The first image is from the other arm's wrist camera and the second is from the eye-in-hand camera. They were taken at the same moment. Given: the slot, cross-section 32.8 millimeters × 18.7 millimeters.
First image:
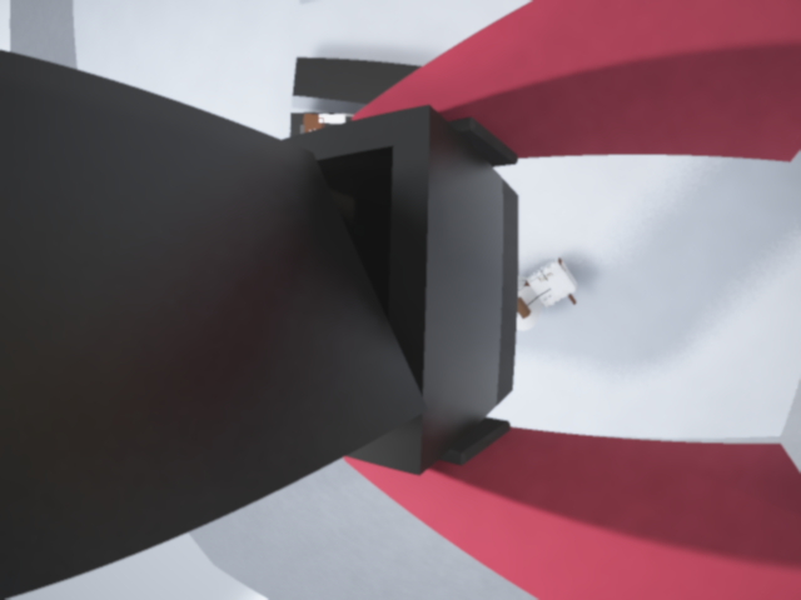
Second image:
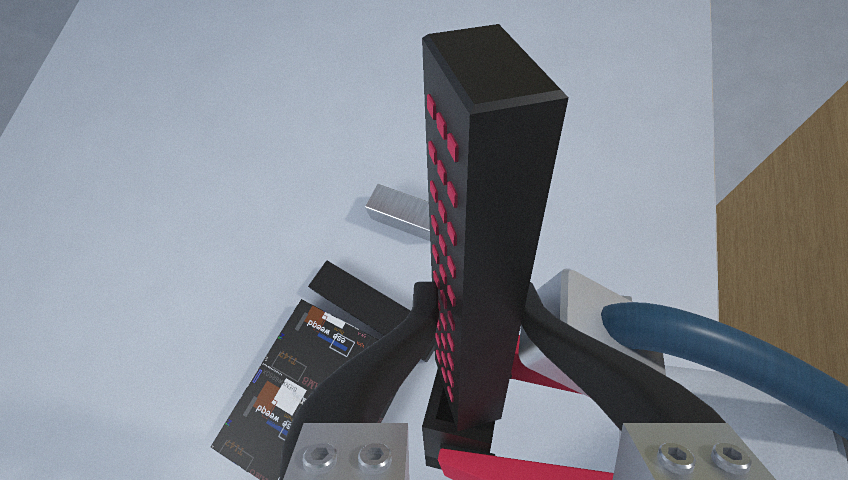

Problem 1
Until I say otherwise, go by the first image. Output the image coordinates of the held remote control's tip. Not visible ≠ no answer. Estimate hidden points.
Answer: (312, 305)

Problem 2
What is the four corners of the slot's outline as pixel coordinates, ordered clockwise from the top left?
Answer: (276, 169), (393, 145), (386, 432), (271, 403)

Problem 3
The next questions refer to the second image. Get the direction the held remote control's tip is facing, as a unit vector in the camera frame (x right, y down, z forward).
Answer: [0.03, 0.68, 0.74]

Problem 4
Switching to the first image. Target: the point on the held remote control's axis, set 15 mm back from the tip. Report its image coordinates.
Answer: (206, 309)

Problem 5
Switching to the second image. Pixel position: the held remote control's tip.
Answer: (466, 389)

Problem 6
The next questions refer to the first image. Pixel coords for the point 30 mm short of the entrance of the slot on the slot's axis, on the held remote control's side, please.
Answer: (69, 283)

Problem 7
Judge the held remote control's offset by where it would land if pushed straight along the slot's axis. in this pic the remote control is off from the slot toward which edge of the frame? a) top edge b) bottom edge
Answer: b

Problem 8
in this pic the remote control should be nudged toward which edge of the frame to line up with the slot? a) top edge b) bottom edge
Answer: a

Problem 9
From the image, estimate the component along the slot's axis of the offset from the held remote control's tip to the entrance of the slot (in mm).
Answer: 2.1

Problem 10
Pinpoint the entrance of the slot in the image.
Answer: (322, 287)

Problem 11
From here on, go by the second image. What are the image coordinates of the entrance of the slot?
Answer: (466, 386)

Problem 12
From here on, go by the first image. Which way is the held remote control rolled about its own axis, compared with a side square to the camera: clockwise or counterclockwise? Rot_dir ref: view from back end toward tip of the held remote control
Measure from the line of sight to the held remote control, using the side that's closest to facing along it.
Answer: counterclockwise

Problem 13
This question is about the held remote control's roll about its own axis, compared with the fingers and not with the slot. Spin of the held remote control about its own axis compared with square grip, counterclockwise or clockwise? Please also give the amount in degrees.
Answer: 15° counterclockwise

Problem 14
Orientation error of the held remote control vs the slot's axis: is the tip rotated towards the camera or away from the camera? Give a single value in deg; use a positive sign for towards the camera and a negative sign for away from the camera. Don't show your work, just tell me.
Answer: 0

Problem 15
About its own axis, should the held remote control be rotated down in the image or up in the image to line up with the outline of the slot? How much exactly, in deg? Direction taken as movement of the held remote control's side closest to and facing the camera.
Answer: 30° down

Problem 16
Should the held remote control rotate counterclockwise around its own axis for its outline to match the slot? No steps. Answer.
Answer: no

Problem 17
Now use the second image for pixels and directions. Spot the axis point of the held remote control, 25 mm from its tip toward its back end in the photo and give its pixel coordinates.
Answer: (468, 358)

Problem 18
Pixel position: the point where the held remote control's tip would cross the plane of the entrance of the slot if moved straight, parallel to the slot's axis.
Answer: (466, 391)

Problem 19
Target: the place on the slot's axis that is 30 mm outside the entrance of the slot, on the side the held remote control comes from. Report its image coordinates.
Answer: (469, 349)

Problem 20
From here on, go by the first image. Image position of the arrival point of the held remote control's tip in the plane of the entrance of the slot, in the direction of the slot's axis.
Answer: (323, 305)

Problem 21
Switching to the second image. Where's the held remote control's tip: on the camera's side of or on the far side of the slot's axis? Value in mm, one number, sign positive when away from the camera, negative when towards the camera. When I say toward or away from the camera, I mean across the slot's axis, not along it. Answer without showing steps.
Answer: -2.2

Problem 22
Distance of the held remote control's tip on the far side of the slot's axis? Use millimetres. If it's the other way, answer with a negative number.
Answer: -2.2
